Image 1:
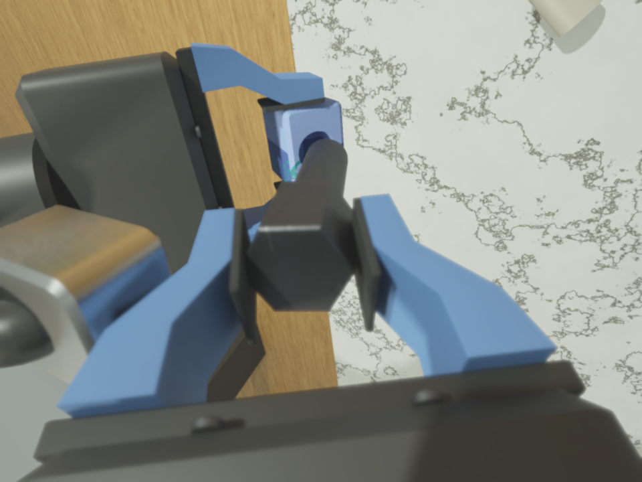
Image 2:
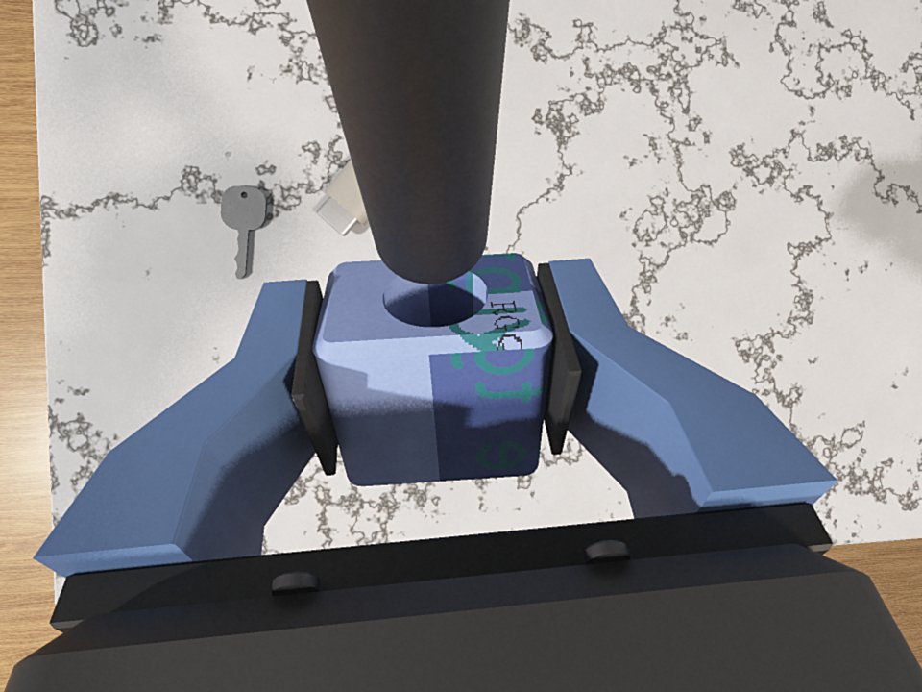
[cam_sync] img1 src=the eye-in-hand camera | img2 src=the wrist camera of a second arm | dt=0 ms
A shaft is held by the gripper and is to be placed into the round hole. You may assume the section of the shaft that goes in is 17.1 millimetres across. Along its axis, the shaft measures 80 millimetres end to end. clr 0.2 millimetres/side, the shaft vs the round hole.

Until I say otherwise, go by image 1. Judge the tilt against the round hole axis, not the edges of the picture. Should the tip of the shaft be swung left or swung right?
It should be swung left.
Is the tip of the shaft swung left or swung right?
It's swung right.
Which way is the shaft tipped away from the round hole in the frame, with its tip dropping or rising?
rising
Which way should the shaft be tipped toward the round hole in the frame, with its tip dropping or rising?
dropping
